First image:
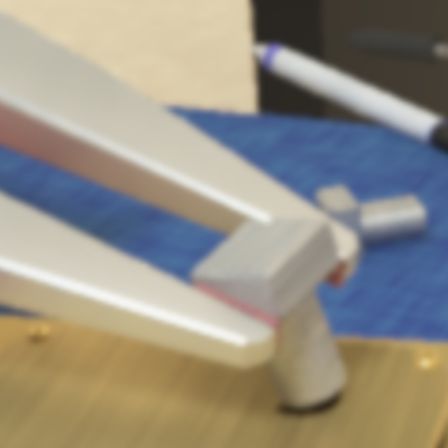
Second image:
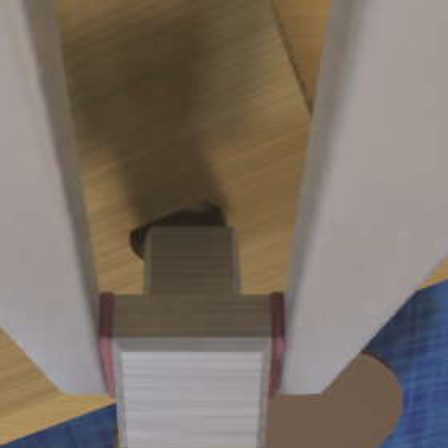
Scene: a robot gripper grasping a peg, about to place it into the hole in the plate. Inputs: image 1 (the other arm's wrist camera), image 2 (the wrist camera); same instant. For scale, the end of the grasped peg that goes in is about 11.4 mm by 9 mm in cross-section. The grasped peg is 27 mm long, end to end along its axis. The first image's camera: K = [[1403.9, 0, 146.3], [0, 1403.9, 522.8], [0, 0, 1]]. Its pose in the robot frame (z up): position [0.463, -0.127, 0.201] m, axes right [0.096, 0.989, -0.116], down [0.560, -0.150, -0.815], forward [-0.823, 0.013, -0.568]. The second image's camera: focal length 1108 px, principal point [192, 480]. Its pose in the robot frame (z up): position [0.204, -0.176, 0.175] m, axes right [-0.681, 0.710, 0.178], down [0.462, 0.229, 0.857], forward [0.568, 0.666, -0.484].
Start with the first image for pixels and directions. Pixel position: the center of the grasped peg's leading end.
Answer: [313, 387]

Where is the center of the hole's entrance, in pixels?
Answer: [304, 397]

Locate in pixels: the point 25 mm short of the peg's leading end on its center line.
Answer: [260, 254]

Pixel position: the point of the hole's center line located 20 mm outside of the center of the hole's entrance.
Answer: [297, 285]

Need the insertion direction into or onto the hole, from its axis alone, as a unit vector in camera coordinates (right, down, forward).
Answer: [0.12, 0.81, 0.57]

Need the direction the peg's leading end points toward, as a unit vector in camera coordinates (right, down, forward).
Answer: [0.38, 0.76, 0.52]

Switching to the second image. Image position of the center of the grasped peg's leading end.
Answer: [191, 246]

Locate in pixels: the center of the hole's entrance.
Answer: [178, 233]

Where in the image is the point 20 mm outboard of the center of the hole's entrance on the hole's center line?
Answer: [209, 367]

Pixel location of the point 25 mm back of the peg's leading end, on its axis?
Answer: [191, 389]

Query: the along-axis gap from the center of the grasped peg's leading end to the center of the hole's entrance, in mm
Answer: 1.5 mm

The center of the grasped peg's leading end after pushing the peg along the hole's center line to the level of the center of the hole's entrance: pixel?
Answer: [189, 236]

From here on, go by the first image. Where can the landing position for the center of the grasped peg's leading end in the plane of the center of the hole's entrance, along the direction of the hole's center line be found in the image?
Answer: [313, 395]

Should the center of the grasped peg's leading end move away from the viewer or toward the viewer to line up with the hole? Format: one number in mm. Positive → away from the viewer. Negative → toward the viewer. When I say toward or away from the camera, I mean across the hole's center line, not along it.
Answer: -0.6

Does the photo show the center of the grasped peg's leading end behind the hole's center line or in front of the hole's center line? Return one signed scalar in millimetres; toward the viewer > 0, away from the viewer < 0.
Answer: -0.6

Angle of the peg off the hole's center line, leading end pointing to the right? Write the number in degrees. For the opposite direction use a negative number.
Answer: 16

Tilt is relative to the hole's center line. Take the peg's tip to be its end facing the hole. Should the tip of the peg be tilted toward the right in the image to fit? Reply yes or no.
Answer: no

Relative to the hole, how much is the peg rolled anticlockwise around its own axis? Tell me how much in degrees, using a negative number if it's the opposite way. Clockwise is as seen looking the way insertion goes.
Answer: -22

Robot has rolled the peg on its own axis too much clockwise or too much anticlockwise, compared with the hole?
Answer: clockwise

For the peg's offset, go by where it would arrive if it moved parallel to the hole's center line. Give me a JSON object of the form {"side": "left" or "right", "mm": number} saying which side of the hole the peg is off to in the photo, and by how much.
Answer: {"side": "right", "mm": 1.6}

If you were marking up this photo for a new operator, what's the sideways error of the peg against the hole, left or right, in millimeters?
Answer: Right, 1.6 mm

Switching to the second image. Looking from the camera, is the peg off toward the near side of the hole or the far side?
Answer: Far side

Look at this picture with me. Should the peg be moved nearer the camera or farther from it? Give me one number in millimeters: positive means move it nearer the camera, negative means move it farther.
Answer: +1.1 mm
